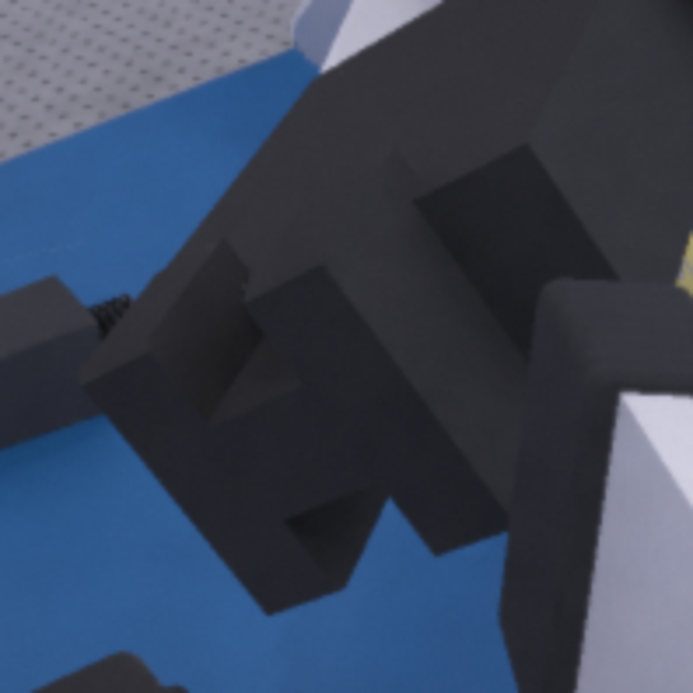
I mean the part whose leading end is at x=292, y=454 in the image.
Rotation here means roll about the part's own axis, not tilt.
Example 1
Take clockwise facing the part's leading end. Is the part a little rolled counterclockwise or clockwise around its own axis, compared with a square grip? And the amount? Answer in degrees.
Clockwise, 16 degrees
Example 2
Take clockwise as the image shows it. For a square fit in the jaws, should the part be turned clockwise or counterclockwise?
Counterclockwise
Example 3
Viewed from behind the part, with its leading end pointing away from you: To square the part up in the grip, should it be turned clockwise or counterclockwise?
Clockwise
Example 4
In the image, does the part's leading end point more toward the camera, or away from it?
Toward
